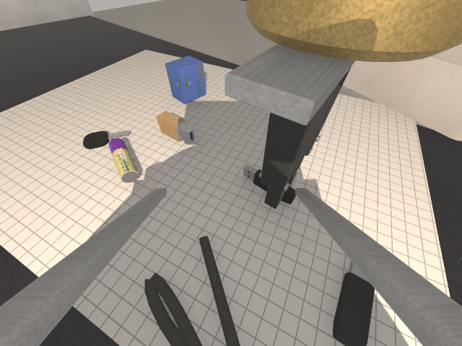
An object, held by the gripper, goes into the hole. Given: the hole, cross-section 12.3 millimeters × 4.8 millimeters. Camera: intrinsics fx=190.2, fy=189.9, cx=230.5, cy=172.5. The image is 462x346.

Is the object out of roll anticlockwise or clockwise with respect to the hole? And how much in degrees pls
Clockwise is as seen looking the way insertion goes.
Hard to tell from this view: somewhere between 20° clockwise and 13° anticlockwise. A closer look or another angle would help.
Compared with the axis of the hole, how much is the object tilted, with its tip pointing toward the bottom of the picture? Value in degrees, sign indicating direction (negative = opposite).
-2
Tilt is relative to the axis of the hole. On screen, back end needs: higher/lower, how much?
Higher, 2°
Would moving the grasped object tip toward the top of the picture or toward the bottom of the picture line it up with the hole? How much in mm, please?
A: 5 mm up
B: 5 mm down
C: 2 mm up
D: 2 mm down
A
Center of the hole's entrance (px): [192, 136]
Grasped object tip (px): [244, 169]
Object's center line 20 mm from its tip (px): [264, 180]
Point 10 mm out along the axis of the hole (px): [199, 140]
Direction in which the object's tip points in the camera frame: [-0.78, -0.48, 0.39]
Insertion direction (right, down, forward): [-0.81, -0.45, 0.36]
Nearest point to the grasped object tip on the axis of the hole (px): [247, 165]
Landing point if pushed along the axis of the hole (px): [189, 140]
